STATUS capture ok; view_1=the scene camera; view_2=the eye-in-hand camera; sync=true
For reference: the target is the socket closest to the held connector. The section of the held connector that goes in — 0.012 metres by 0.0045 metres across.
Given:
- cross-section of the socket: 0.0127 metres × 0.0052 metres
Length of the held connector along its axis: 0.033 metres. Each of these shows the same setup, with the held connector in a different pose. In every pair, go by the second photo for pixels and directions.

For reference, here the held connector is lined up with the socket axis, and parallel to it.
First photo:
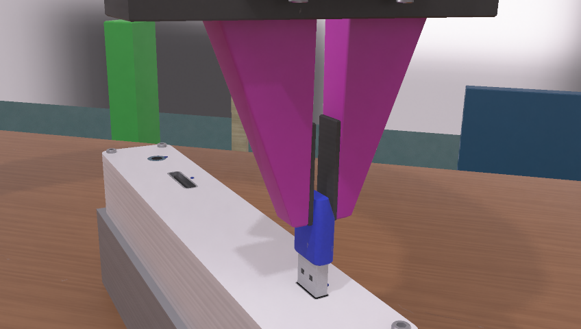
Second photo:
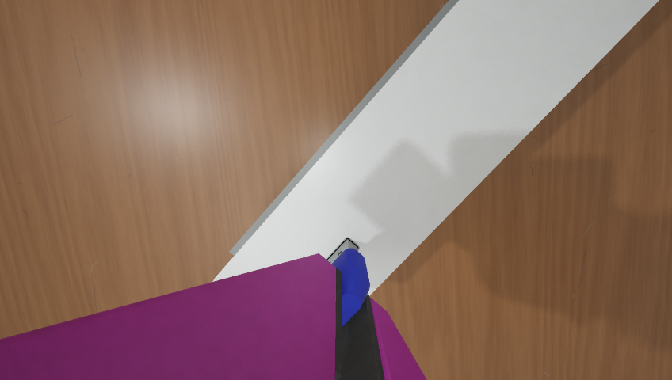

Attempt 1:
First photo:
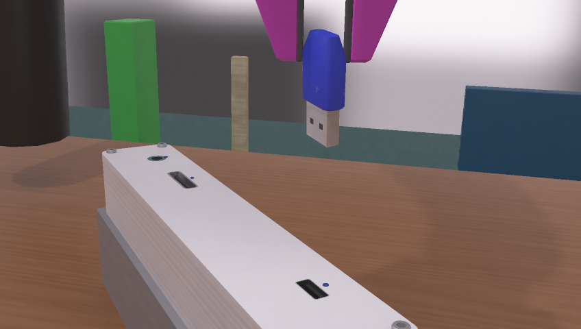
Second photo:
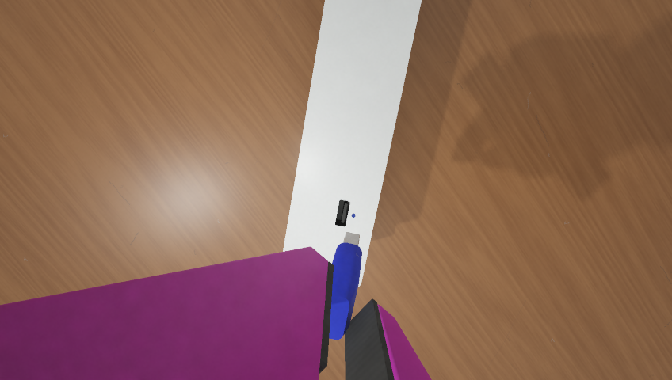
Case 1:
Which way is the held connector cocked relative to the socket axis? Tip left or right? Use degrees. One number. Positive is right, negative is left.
7
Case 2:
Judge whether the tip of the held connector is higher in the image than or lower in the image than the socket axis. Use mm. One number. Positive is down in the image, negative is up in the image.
0.1
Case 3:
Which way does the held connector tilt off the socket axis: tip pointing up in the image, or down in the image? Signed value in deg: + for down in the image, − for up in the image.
-6

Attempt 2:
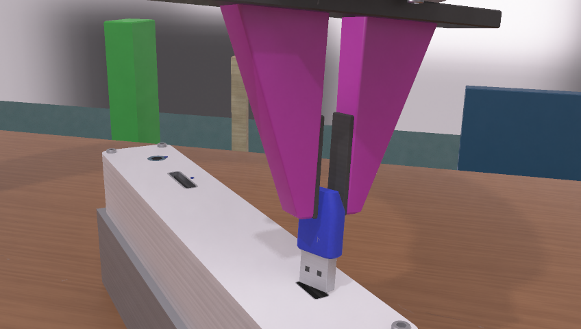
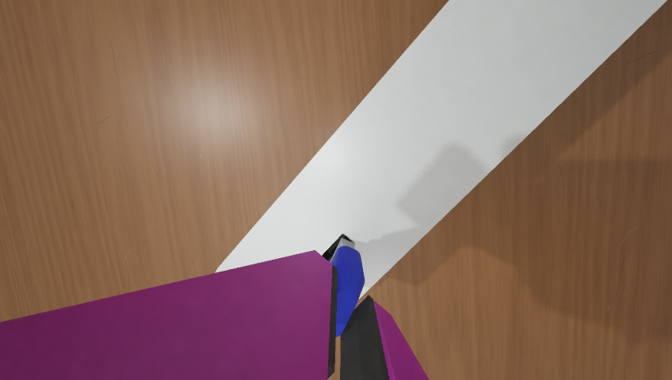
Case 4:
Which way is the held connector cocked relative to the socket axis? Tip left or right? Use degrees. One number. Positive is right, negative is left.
-6
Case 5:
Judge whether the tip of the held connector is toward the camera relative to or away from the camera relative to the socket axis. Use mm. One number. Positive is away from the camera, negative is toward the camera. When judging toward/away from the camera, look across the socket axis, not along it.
0.6

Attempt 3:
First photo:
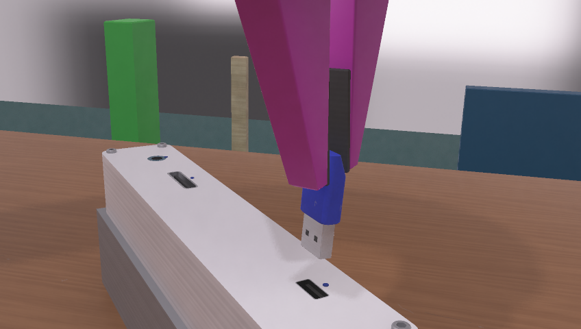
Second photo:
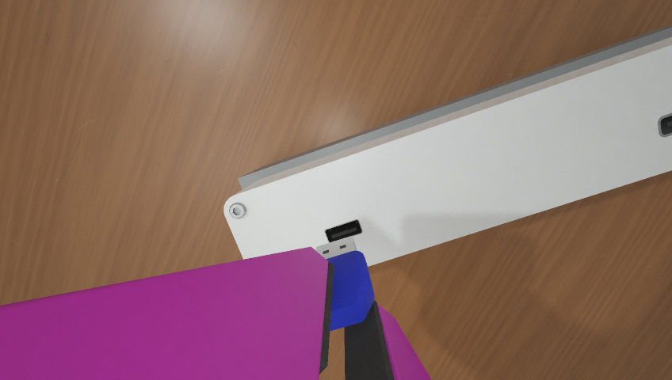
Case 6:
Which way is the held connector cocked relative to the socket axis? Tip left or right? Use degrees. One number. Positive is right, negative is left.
-2
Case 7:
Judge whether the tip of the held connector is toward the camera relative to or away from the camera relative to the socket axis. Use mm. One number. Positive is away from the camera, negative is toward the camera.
0.1
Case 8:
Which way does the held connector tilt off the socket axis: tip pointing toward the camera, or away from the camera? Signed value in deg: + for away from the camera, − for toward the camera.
-5

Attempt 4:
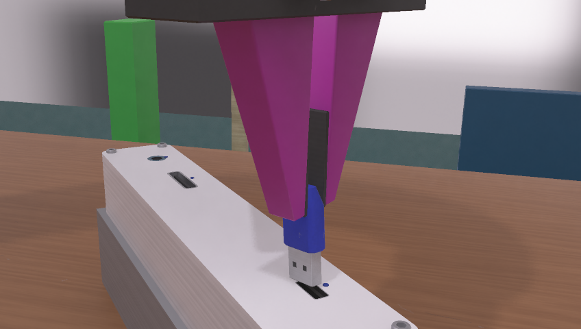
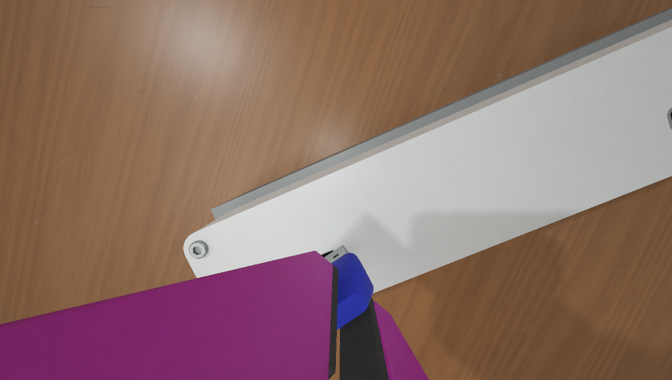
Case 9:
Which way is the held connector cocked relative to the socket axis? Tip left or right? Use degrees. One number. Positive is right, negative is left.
-6
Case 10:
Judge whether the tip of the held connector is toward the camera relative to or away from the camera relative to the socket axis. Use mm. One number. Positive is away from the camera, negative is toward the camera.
-2.3
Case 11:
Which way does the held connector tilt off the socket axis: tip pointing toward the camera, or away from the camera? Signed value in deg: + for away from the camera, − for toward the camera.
4
